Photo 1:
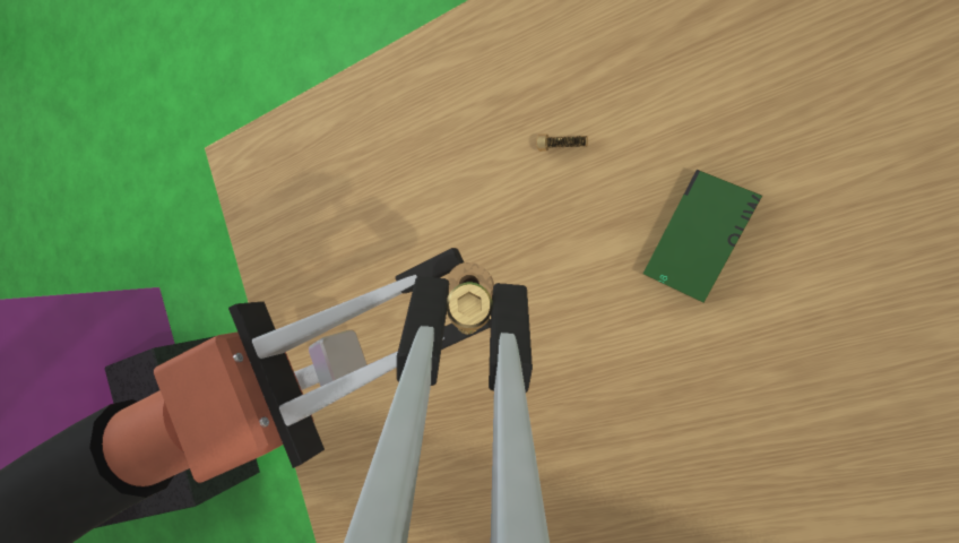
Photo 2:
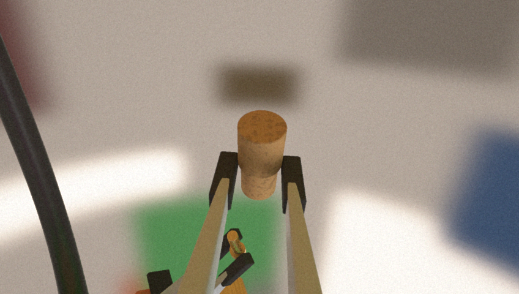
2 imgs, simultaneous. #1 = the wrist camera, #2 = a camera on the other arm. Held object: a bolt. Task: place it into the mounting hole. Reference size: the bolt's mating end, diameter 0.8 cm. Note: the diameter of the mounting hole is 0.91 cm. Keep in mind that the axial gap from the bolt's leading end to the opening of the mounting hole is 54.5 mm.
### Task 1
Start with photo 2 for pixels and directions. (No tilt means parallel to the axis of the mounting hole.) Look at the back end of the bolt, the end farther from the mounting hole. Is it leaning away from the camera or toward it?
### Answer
Away

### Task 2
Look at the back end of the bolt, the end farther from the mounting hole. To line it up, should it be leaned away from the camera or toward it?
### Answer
Toward it

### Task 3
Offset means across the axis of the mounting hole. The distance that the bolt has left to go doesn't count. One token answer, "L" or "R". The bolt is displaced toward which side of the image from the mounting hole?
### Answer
L

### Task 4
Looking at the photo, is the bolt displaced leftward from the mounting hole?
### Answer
Yes

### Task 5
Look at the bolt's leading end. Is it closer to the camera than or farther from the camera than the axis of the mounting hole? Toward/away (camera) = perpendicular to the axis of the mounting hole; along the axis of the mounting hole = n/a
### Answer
Closer

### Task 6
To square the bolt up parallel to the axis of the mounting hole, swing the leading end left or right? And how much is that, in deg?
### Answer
Right, 6 degrees

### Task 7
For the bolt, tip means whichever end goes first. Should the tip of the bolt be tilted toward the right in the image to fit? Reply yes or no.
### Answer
yes
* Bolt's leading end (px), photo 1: (468,322)
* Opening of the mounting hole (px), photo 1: (469,284)
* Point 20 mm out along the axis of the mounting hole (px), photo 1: (467,281)
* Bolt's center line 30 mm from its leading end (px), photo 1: (469,308)
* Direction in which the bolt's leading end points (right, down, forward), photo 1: [-0.03, 0.23, 0.97]
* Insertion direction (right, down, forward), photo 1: [0.02, 0.10, 0.99]
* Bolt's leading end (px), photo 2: (232,235)
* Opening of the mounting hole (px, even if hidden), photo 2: (258,185)
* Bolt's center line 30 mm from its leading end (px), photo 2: (237,249)
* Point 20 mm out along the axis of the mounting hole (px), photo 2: (257,204)
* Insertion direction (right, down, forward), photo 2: [0.04, -0.68, -0.73]
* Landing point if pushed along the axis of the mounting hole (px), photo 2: (229,191)
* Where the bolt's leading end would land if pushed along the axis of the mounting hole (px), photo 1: (472,323)
